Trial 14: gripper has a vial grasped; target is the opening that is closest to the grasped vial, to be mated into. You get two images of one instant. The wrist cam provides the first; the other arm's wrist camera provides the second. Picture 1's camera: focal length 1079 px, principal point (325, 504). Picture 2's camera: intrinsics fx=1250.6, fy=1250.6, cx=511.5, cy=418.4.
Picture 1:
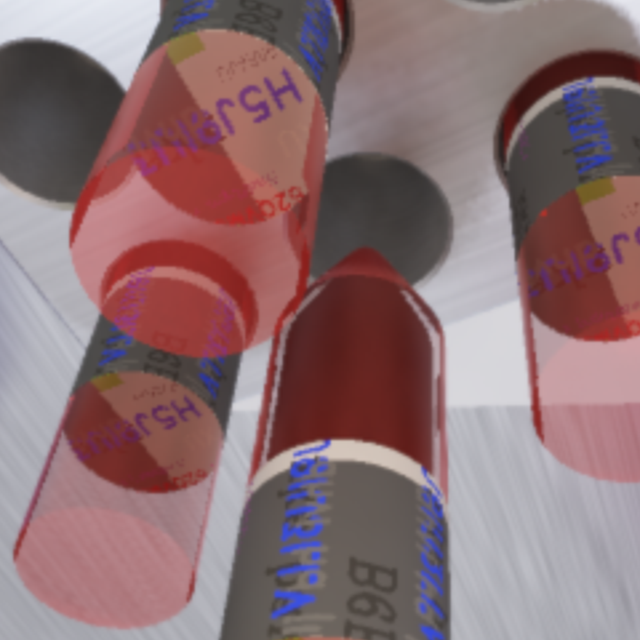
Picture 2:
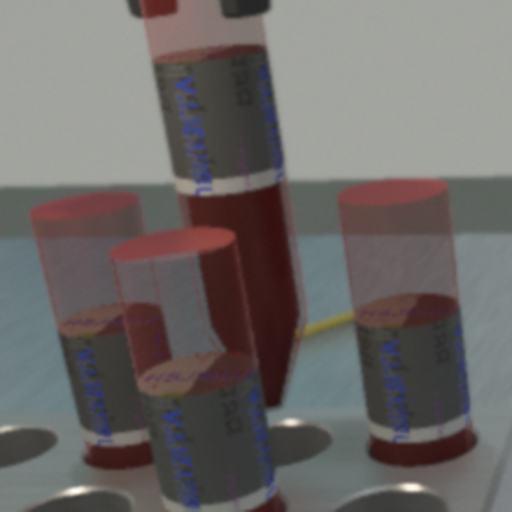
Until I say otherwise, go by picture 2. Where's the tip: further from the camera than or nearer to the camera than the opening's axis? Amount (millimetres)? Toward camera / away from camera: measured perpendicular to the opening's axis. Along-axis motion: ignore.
0.0 mm
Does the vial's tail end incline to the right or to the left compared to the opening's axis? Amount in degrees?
0.0°
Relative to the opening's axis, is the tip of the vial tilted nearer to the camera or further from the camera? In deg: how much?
further, 0.2°
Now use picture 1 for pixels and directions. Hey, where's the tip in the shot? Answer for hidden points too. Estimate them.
(365, 264)
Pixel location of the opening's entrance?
(367, 232)
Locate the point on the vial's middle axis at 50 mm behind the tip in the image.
(344, 525)
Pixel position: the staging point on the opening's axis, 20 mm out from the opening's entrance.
(361, 313)
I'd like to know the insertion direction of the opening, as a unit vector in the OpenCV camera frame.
[0.07, -0.71, 0.71]
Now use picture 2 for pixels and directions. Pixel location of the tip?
(271, 407)
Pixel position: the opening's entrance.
(277, 443)
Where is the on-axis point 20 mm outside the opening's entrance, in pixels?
(262, 356)
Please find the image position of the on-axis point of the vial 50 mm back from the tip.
(230, 174)
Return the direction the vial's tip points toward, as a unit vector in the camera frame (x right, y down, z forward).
[0.08, 0.91, 0.41]
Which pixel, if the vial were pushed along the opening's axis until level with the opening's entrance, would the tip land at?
(277, 443)
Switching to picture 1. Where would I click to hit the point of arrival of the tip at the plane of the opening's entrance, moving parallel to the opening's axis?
(368, 231)
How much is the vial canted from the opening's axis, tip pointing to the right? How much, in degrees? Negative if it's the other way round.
0.1
